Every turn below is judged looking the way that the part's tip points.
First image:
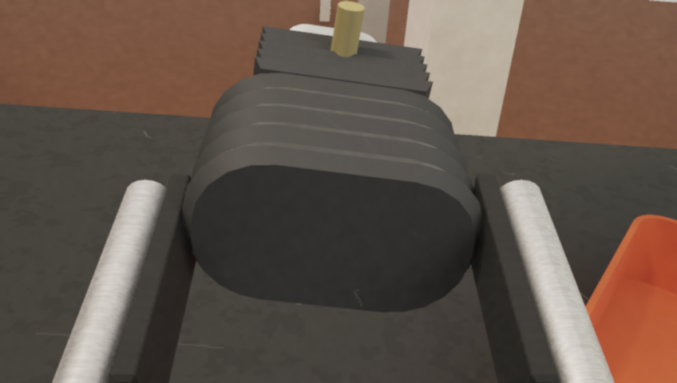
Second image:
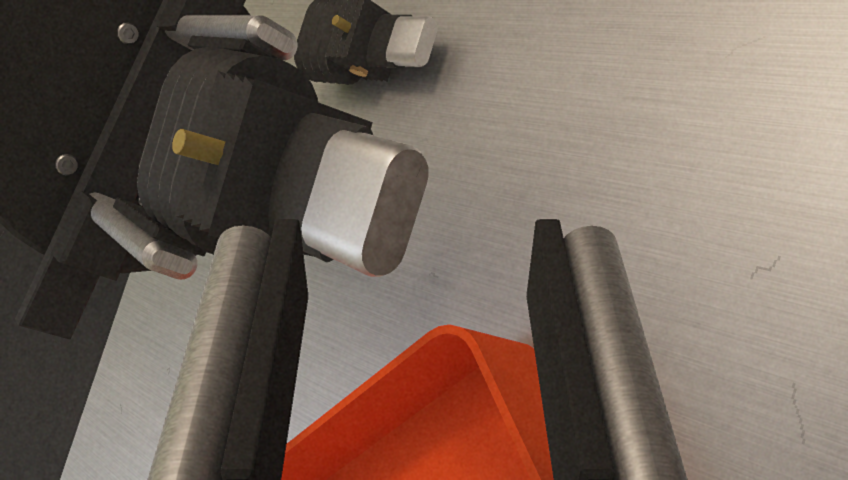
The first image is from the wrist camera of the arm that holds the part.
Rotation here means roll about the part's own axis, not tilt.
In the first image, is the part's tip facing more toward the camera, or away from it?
away

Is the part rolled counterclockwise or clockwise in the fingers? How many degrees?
9° clockwise
